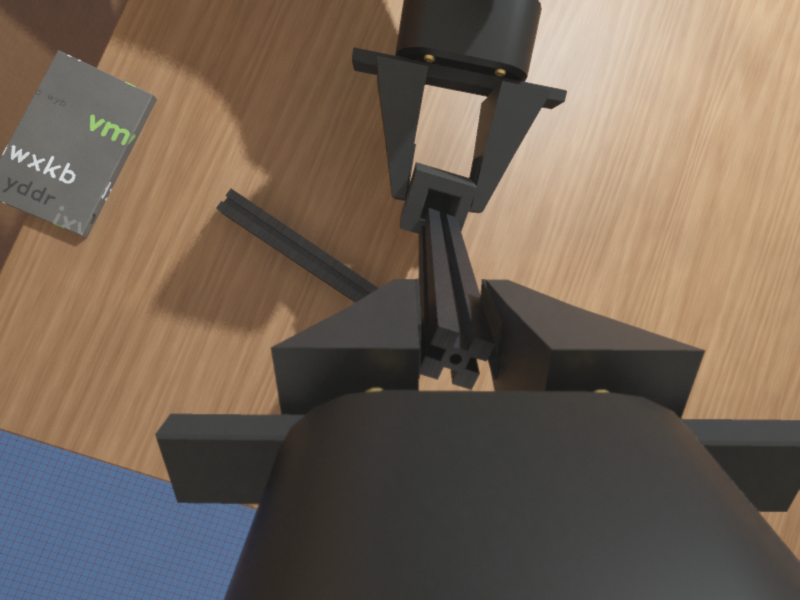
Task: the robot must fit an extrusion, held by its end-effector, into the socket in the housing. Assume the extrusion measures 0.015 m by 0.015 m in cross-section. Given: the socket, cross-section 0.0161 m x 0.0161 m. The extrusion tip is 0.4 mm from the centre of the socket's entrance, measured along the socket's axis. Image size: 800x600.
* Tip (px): (437, 226)
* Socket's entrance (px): (439, 209)
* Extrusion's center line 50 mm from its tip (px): (442, 261)
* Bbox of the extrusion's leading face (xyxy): [418, 207, 456, 244]
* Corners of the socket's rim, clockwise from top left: (428, 188), (460, 198), (449, 228), (419, 220)
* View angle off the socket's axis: 14°
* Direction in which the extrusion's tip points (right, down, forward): [0.04, -0.43, 0.90]
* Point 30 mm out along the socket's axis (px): (443, 225)
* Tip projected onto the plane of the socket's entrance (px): (437, 226)

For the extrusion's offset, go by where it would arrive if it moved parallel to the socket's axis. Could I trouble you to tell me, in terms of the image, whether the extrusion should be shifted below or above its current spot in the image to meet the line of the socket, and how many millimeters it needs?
Above, 8.7 mm

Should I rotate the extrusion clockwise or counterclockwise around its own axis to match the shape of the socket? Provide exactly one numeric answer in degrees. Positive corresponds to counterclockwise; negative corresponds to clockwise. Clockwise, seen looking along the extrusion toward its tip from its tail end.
3

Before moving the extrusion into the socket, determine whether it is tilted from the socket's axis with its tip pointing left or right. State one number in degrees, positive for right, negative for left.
1

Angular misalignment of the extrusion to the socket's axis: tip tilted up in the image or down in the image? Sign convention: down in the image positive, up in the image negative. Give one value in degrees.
-1

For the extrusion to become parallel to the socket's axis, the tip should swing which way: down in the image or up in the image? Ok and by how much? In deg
Down, 1°

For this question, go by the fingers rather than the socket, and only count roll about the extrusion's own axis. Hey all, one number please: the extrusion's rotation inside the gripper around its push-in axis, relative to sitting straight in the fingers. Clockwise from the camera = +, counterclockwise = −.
19°

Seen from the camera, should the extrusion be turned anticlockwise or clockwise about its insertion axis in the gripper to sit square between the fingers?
Anticlockwise
